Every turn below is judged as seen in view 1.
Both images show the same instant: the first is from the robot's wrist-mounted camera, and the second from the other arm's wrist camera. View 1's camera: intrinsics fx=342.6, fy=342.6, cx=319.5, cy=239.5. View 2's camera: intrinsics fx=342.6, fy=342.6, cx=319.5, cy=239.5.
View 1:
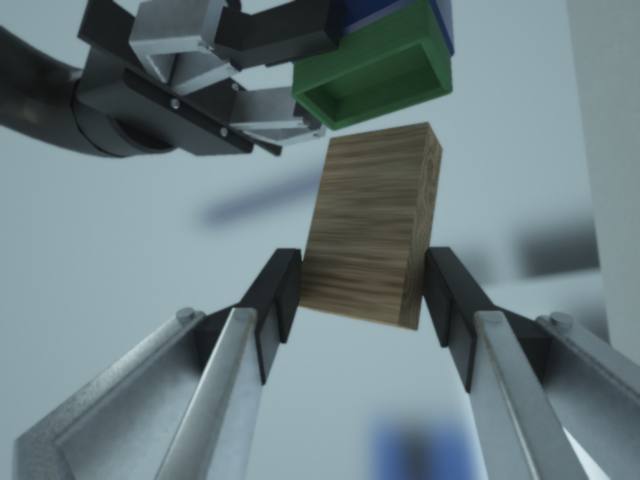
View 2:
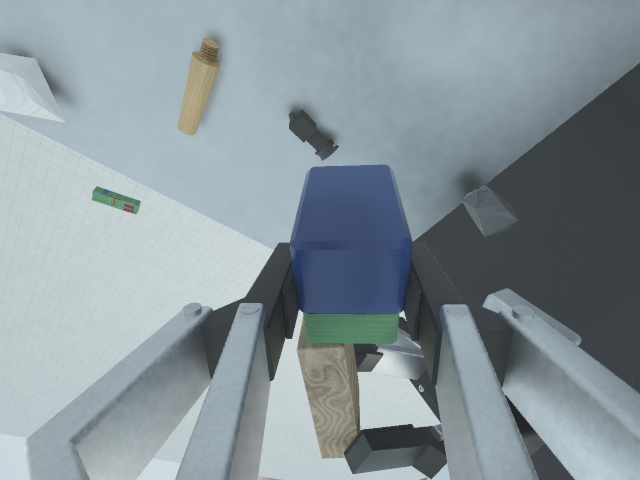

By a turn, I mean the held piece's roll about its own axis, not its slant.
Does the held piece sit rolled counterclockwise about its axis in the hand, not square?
yes
